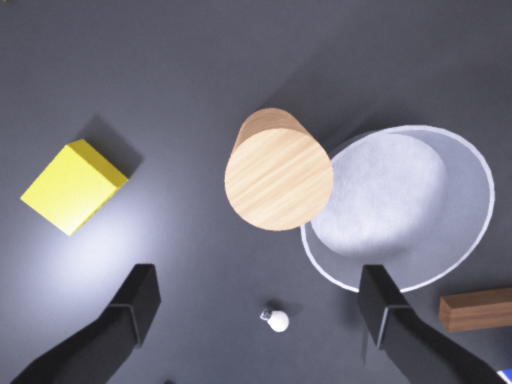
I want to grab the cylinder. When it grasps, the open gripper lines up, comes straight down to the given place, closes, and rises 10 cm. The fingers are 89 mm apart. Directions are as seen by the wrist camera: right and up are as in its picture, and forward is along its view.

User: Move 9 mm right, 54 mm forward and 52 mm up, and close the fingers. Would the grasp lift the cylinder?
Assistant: Yes

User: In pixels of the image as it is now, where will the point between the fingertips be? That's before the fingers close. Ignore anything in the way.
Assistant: (271, 175)

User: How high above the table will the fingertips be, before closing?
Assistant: 93 mm

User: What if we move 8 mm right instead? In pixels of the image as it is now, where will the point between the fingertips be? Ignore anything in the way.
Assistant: (277, 283)

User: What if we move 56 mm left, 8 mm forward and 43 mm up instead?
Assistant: (140, 186)
